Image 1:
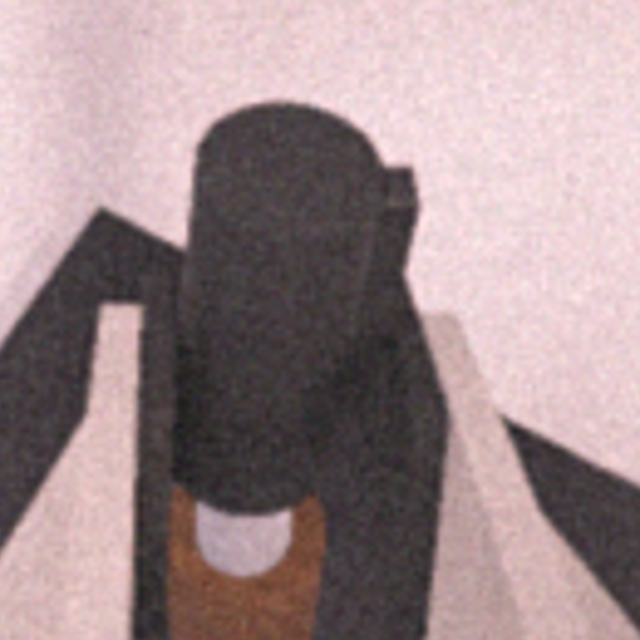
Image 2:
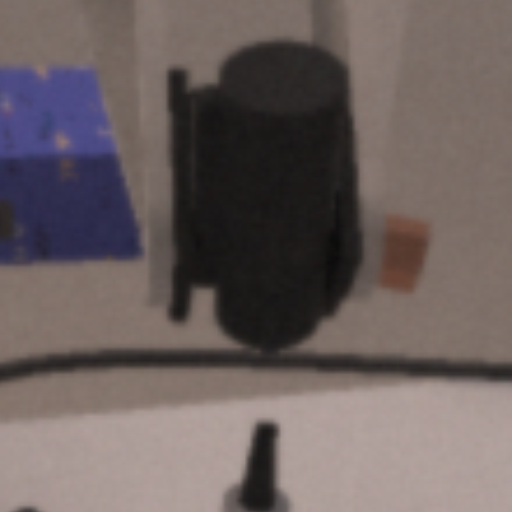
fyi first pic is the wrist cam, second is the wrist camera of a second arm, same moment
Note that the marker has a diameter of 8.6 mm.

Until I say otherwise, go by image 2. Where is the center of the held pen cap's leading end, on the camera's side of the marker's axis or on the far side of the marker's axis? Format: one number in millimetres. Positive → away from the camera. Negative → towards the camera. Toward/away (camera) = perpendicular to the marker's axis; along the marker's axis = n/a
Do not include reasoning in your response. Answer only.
+6.7

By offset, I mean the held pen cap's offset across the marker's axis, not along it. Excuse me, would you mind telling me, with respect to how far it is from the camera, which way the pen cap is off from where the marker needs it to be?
Too far from the camera

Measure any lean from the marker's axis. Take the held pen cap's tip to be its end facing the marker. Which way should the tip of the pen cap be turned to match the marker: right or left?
Left

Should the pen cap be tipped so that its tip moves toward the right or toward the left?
Its tip should move toward the left.

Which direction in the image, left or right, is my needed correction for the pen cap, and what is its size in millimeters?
Right, 1.4 mm

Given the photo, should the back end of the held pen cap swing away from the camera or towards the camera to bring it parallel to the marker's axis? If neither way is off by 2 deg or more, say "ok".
away
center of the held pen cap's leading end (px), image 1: [245, 453]
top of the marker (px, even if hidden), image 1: [244, 420]
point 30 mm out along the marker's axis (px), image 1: [245, 237]
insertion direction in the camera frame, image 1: [0.04, 0.50, 0.87]
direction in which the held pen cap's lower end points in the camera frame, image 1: [-0.05, 0.69, 0.72]
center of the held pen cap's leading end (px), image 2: [267, 314]
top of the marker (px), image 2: [266, 426]
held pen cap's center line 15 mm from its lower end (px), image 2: [274, 204]
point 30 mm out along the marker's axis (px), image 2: [300, 166]
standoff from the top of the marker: 10.1 mm
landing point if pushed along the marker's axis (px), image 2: [258, 392]
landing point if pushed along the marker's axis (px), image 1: [245, 502]

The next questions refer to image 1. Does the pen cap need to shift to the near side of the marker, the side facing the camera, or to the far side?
far
